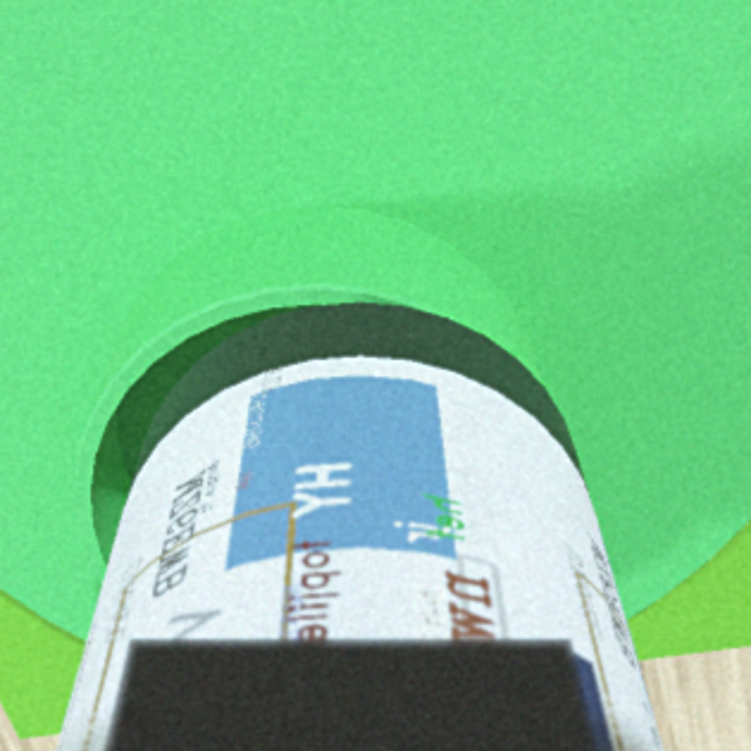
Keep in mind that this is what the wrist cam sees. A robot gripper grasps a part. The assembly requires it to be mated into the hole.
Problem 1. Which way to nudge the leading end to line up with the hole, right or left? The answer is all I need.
left
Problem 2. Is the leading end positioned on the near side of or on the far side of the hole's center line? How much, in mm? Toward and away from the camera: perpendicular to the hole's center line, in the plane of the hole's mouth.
near side, 9.5 mm
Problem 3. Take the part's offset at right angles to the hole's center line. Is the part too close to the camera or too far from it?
Too close
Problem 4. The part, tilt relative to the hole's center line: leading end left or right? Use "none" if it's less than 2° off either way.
none
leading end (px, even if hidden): (358, 507)
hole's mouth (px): (320, 527)
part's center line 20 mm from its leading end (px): (358, 628)
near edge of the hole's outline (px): (321, 304)
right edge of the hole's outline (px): (547, 530)
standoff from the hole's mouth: 10.3 mm
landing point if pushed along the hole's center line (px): (357, 456)
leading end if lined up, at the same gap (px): (319, 579)
